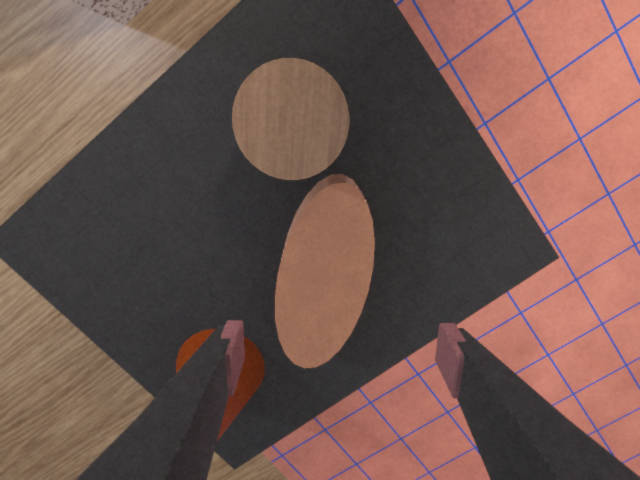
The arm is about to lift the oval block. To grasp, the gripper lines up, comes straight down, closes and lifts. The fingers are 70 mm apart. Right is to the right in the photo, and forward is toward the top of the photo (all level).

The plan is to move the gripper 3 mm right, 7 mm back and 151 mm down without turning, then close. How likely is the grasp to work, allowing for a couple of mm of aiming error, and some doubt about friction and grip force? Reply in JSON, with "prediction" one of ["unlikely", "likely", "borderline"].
{"prediction": "borderline"}

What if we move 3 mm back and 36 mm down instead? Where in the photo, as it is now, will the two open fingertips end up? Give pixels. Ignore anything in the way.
[258, 301] and [413, 303]

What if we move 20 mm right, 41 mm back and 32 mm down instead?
[303, 379] and [451, 381]

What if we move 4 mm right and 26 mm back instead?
[258, 399] and [441, 401]

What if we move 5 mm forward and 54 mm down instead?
[262, 270] and [406, 272]

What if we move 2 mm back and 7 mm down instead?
[247, 333] and [430, 335]

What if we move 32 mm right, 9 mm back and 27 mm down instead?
[329, 324] and [489, 326]

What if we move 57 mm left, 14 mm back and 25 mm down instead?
[122, 337] and [285, 339]

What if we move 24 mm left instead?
[178, 339] and [371, 342]
